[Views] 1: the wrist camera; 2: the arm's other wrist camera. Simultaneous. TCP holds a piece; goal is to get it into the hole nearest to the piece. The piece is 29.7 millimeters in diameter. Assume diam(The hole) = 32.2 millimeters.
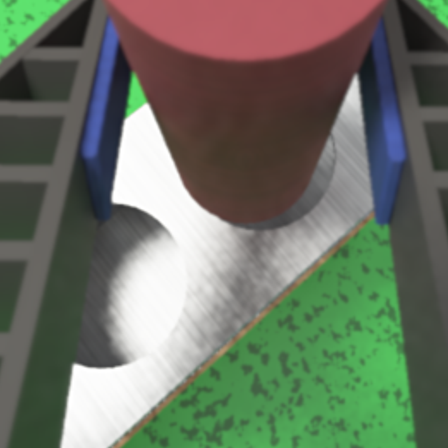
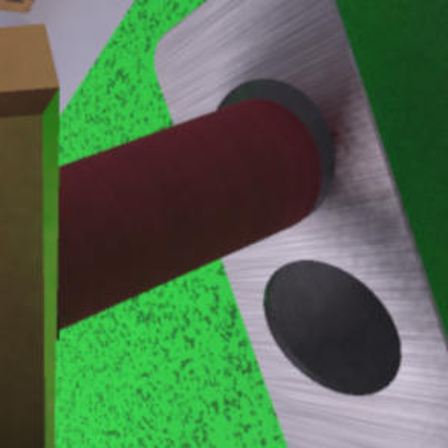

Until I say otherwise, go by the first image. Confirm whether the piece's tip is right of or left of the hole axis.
left
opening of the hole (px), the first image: (259, 152)
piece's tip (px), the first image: (245, 151)
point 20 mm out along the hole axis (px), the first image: (260, 130)
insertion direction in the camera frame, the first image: [0.01, 0.34, 0.94]
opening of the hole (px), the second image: (264, 154)
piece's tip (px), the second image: (259, 167)
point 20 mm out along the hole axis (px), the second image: (191, 183)
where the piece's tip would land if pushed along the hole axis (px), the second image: (260, 166)
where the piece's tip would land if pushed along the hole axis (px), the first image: (245, 152)
